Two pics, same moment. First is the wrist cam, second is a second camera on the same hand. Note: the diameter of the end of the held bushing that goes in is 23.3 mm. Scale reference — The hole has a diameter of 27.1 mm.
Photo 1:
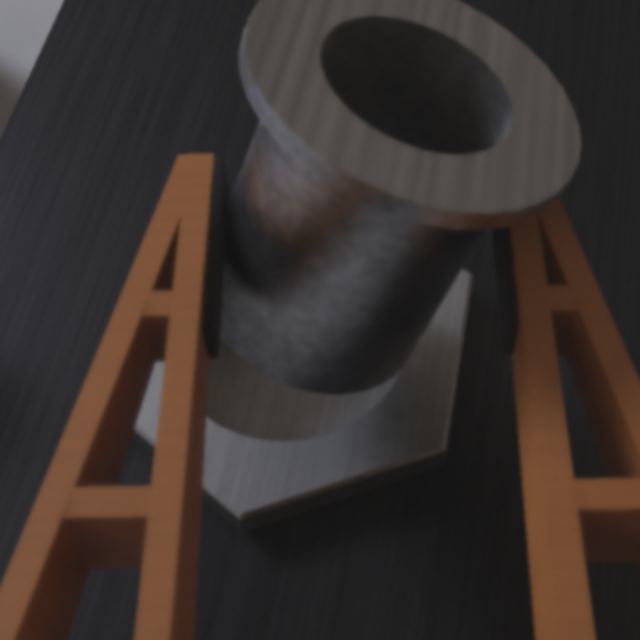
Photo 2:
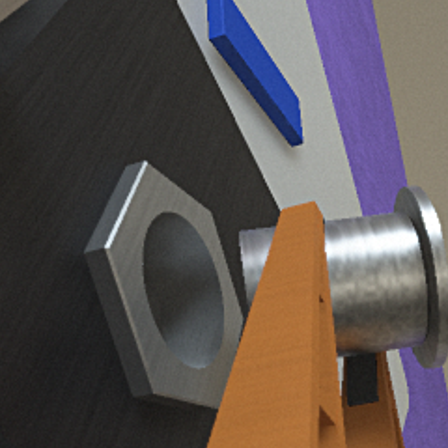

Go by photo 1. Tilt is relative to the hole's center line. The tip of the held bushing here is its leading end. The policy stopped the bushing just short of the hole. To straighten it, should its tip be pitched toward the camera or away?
Its tip should be pitched away from the camera.
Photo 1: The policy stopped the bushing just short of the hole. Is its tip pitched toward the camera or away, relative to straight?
Its tip is pitched toward the camera.
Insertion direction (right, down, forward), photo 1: [0.00, 0.59, 0.81]
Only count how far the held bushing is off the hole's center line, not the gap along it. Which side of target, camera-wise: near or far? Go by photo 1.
Near.
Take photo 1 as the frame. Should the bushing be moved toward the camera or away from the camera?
away from the camera
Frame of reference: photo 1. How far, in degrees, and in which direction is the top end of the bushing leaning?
21° to the right
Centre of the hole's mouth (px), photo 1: (287, 329)
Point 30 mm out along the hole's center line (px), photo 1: (270, 161)
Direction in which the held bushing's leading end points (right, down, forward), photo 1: [-0.34, 0.68, 0.65]
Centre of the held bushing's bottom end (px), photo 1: (311, 302)
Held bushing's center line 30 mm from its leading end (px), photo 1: (416, 85)
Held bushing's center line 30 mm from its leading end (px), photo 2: (422, 277)
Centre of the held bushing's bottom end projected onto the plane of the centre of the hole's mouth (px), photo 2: (194, 312)
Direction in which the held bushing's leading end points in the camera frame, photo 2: [-0.98, 0.13, -0.12]
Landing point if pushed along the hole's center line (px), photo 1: (314, 351)
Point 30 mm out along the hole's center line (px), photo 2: (354, 250)
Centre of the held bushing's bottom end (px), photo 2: (248, 300)
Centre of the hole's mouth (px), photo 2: (187, 289)
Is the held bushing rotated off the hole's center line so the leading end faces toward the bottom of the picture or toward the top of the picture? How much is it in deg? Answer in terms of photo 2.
Up, 5°
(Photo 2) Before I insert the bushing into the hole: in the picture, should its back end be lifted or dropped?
Lifted
